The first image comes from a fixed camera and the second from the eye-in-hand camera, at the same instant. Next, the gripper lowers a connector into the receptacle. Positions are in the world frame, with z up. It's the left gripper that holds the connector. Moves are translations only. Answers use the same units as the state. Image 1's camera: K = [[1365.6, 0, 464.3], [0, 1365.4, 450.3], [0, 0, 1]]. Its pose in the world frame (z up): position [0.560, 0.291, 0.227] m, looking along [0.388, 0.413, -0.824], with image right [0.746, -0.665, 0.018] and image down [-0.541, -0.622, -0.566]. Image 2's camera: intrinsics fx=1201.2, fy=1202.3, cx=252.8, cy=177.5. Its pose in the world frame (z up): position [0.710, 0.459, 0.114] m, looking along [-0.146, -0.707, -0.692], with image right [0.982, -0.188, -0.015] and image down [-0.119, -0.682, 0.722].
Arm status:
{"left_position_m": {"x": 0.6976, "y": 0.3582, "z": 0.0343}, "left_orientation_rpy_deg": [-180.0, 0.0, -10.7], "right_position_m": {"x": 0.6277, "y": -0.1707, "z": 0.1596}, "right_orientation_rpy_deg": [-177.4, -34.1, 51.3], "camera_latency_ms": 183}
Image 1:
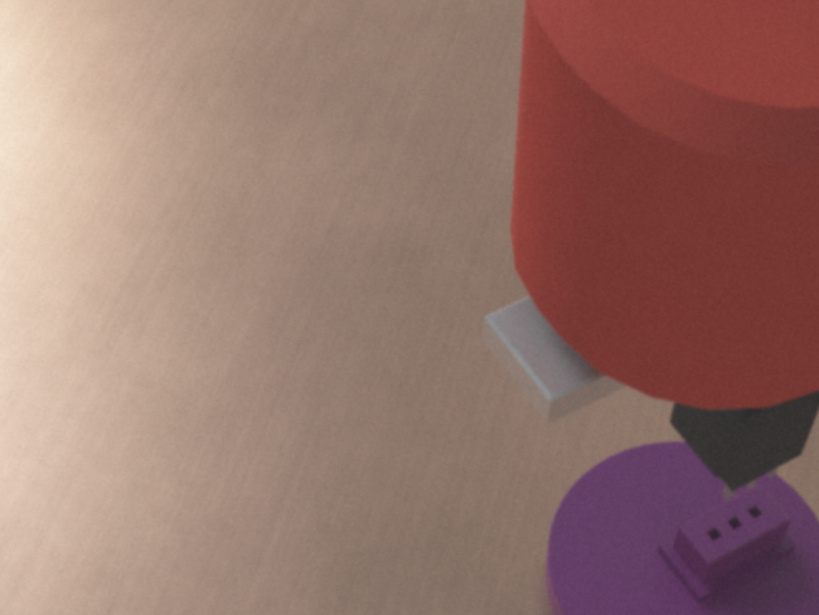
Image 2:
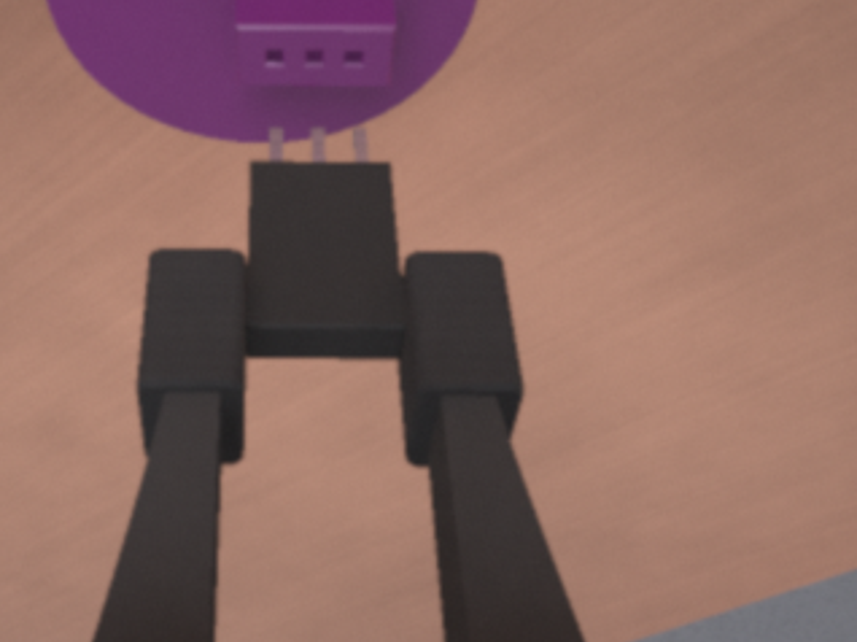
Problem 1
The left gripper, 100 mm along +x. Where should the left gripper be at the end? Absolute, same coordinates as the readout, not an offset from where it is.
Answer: {"x": 0.7976, "y": 0.3582, "z": 0.0343}
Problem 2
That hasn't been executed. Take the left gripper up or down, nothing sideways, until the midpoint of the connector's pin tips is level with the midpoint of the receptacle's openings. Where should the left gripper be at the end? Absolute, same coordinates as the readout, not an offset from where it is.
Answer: {"x": 0.6976, "y": 0.3582, "z": 0.0206}
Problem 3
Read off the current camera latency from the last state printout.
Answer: 183 ms
